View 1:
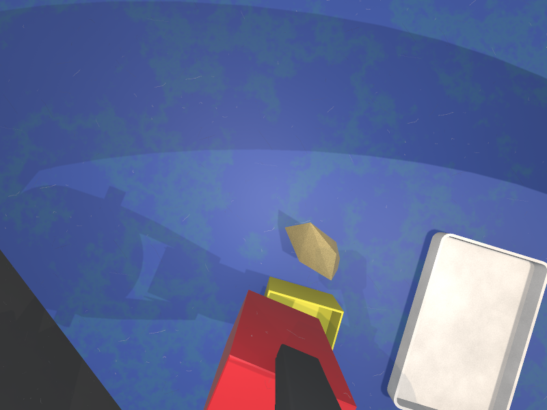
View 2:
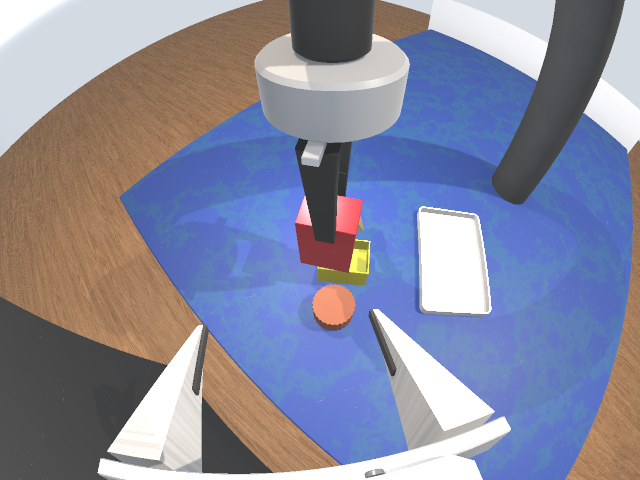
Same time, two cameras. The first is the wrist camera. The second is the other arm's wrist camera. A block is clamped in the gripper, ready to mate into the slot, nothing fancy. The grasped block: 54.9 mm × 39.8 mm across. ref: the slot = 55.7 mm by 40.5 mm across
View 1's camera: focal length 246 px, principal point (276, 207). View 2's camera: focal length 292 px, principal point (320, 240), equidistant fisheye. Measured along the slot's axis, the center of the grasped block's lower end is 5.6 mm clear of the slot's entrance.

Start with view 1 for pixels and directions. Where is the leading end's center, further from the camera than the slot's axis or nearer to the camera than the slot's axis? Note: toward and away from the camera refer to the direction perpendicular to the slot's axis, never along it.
Nearer
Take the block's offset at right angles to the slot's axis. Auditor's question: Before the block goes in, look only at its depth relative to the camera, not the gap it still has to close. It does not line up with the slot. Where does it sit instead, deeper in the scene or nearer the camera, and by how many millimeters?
Nearer the camera, 4.2 mm
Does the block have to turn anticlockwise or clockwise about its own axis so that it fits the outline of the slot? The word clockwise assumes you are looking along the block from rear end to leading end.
Anticlockwise
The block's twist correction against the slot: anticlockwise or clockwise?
The twist correction is anticlockwise.
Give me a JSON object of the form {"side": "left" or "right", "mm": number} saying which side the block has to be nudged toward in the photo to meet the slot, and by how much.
{"side": "right", "mm": 18.4}
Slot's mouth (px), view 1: (298, 329)
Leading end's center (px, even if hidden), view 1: (273, 329)
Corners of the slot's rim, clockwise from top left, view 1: (270, 292), (341, 313), (326, 365), (254, 344)
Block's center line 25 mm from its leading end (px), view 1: (273, 349)
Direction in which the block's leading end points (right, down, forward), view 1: [-0.02, 0.01, 1.00]
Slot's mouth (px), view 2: (344, 254)
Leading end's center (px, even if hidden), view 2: (328, 252)
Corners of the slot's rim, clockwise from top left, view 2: (323, 237), (369, 241), (367, 272), (318, 267)
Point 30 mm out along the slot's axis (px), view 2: (346, 241)
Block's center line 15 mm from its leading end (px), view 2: (328, 246)
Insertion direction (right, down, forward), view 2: [0.02, 0.50, 0.86]
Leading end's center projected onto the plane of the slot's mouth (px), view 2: (328, 254)
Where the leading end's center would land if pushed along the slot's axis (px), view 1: (273, 325)
